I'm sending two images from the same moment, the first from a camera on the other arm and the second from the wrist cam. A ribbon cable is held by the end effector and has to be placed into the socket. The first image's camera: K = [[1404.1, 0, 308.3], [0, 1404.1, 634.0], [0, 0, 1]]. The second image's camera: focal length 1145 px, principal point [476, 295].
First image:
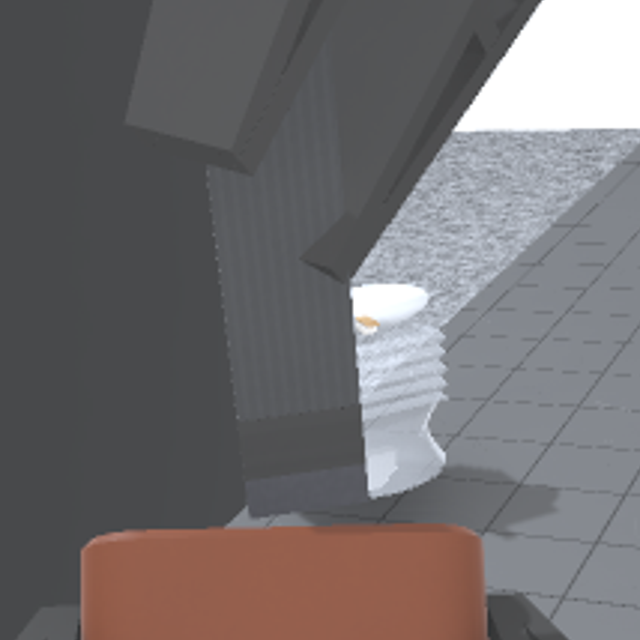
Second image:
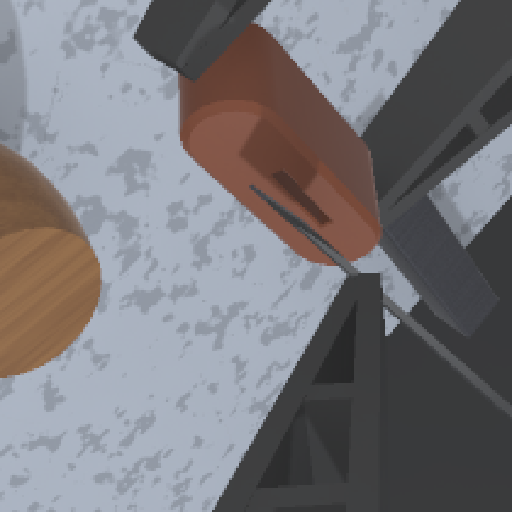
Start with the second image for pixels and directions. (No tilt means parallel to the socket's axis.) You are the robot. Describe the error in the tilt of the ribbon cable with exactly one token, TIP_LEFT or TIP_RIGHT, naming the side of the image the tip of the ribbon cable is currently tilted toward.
TIP_LEFT
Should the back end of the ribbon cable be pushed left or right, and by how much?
Left, 30.9°
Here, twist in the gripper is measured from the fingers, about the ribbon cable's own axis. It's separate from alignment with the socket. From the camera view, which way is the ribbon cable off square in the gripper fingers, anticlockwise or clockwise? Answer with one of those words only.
anticlockwise
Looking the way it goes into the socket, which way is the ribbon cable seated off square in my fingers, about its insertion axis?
Counterclockwise
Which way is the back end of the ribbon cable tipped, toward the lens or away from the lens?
Toward the lens
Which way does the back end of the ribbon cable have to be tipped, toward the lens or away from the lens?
Away from the lens
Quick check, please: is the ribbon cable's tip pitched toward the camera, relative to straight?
No
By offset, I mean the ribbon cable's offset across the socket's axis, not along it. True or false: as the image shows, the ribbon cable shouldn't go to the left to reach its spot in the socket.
True
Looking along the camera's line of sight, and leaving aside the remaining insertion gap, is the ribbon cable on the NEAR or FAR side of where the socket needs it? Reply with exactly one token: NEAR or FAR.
NEAR
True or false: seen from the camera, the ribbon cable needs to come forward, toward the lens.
False
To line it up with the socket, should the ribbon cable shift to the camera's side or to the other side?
the other side
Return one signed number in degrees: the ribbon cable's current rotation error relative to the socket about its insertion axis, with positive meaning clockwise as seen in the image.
-4.7
